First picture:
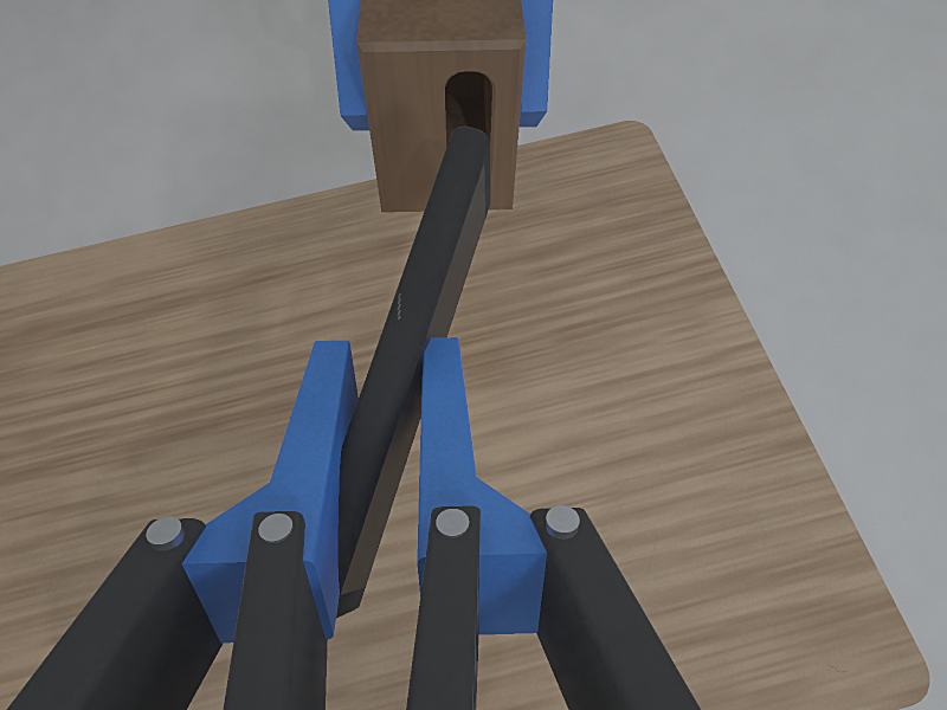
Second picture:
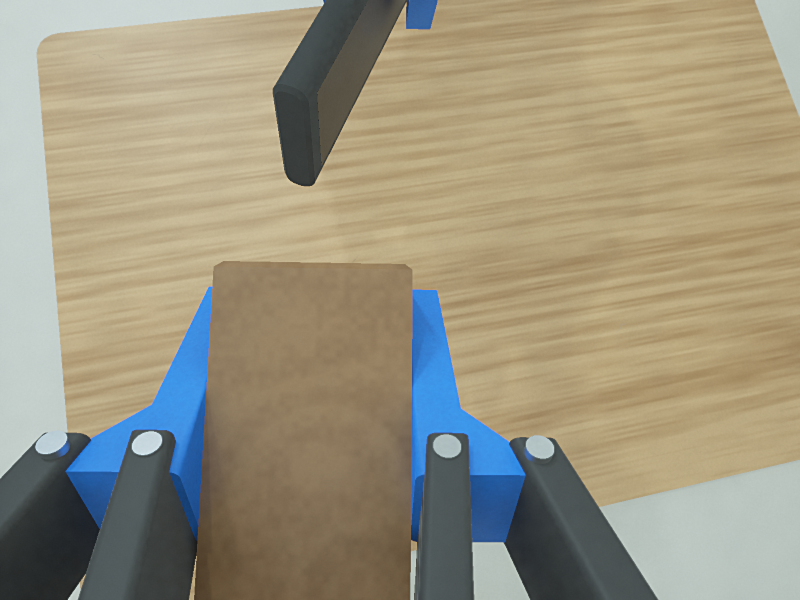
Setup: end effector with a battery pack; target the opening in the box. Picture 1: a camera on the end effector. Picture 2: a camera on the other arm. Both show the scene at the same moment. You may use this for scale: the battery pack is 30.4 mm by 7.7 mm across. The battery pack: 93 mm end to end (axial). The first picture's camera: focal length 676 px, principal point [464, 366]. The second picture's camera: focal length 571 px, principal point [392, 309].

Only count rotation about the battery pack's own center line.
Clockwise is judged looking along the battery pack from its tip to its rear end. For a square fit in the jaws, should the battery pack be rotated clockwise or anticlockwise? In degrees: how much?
2.9° anticlockwise
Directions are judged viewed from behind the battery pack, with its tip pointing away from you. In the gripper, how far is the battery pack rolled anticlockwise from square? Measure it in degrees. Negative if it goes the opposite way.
2.9
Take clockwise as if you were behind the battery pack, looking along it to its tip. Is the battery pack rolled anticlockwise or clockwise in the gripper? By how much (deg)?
2.9° anticlockwise
